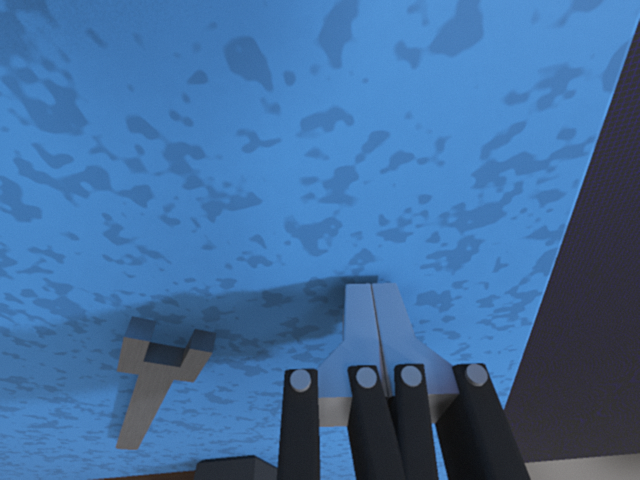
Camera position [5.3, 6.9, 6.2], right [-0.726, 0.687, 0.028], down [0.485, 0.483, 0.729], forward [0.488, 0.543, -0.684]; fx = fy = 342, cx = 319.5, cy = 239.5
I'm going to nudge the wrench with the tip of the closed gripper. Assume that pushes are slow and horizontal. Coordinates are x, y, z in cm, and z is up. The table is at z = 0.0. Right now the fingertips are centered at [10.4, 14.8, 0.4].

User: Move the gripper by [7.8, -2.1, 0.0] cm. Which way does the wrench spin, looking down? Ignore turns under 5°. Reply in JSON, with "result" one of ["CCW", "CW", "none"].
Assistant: {"result": "CCW"}

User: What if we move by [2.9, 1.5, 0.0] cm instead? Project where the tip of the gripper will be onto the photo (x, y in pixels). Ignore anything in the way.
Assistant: [331, 350]

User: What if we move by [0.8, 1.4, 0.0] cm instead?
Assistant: [375, 329]
